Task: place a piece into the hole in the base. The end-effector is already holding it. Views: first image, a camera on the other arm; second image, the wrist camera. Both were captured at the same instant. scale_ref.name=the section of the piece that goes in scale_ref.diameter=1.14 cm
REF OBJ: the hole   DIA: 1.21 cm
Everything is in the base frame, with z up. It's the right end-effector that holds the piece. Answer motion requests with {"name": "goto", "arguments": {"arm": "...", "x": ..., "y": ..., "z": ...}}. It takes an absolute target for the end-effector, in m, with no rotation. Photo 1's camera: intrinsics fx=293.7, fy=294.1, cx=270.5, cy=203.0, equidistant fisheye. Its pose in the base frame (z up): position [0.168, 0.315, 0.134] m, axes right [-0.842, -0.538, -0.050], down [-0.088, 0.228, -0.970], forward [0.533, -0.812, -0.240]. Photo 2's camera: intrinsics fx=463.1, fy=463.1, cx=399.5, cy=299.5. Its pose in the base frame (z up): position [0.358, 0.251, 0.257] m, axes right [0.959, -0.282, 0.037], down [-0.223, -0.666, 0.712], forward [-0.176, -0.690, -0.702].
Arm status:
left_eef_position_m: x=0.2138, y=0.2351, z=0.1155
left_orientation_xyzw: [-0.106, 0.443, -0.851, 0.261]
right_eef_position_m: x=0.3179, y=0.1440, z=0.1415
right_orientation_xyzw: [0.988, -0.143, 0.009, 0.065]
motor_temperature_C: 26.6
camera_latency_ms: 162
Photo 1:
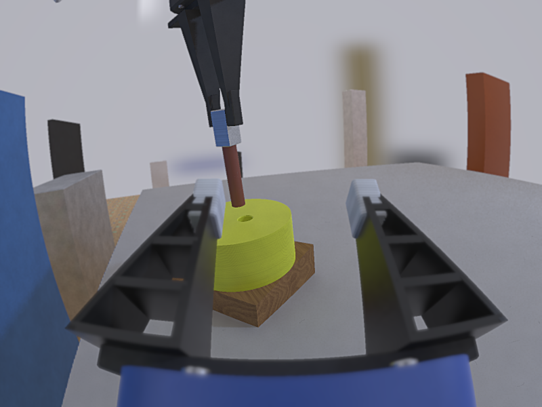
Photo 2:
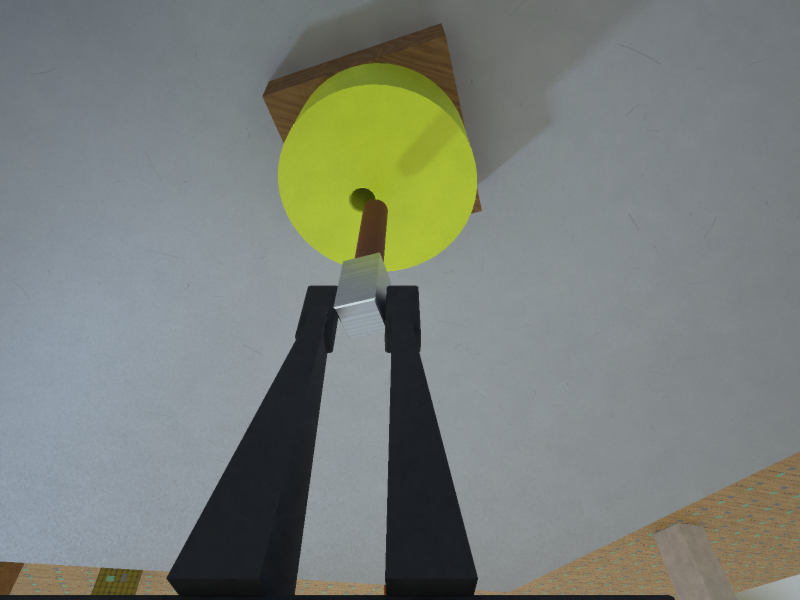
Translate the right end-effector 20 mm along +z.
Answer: {"name": "goto", "arguments": {"arm": "right", "x": 0.3179, "y": 0.1440, "z": 0.1615}}
